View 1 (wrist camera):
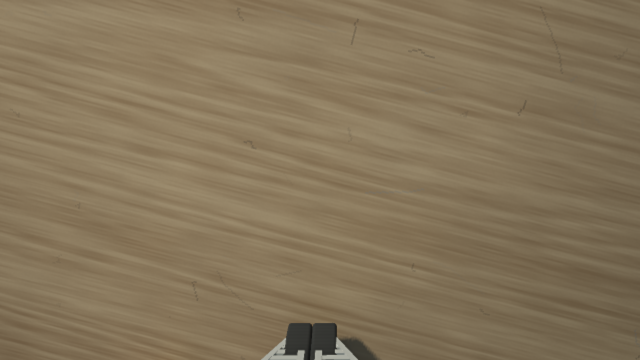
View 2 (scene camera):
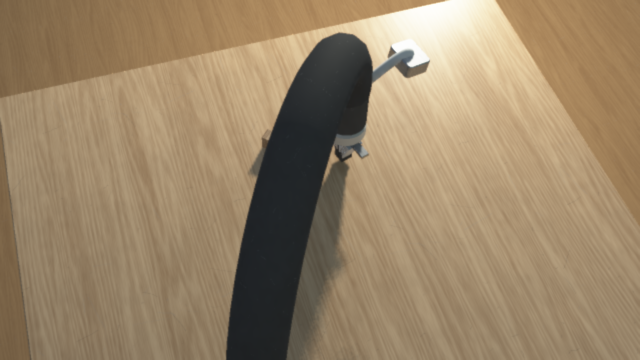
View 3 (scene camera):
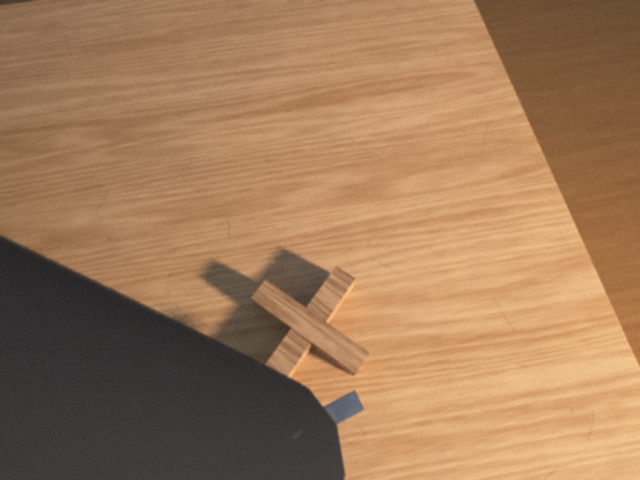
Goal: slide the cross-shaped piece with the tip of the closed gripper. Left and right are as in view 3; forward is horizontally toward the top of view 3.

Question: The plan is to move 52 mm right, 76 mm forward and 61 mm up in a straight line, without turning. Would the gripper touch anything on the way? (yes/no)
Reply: no
